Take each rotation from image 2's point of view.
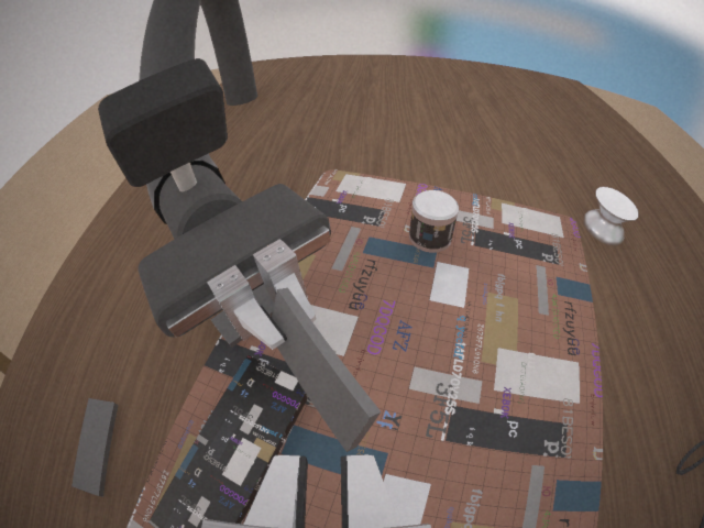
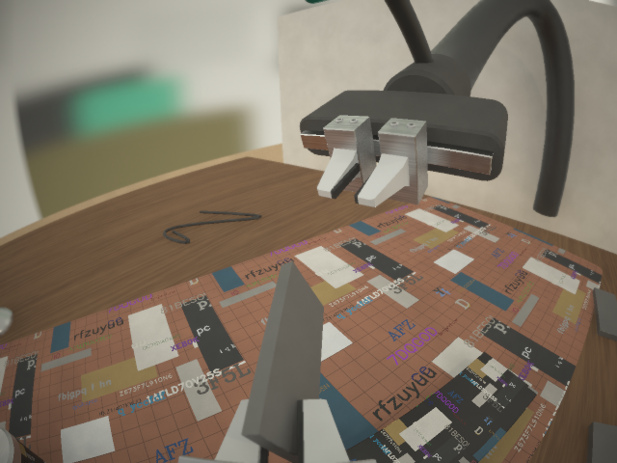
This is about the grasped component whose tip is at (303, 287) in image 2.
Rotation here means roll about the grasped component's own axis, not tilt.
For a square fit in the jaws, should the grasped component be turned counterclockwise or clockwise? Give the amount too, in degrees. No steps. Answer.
clockwise, 26°
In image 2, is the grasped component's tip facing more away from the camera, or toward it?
away
